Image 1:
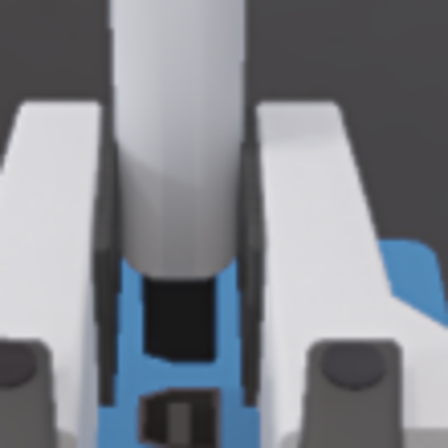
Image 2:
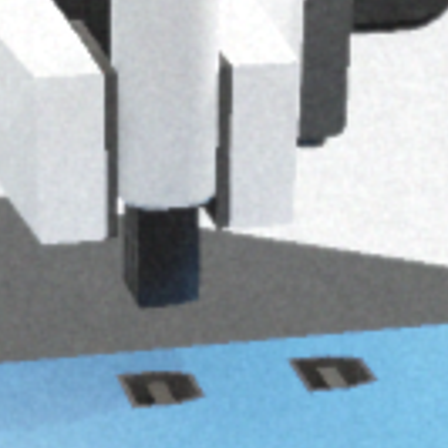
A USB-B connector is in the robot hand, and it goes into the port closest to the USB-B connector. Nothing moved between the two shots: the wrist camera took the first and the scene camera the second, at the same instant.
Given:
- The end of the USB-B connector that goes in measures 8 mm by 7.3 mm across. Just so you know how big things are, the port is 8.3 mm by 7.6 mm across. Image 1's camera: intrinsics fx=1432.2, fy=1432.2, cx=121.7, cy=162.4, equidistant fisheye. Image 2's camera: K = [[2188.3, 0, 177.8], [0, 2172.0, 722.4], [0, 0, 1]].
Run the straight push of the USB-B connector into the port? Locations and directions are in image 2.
Yes. It's lined up and straight, so push it straight in.
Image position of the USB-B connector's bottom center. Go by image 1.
(179, 337)
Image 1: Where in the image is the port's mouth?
(179, 419)
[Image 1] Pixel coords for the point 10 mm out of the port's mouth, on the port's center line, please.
(179, 351)
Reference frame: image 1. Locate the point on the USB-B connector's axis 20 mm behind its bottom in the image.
(179, 178)
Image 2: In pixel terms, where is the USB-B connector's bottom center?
(162, 293)
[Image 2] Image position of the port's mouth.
(161, 388)
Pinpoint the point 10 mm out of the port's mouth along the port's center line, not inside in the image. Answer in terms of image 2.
(161, 308)
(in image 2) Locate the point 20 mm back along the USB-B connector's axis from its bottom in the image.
(163, 121)
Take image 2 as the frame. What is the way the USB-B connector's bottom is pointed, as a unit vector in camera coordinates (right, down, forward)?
[-0.01, 0.83, 0.55]
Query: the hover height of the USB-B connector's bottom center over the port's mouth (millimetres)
12
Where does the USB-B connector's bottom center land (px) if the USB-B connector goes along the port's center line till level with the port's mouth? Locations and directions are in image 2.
(161, 388)
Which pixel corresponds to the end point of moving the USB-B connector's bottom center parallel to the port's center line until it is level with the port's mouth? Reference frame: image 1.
(179, 418)
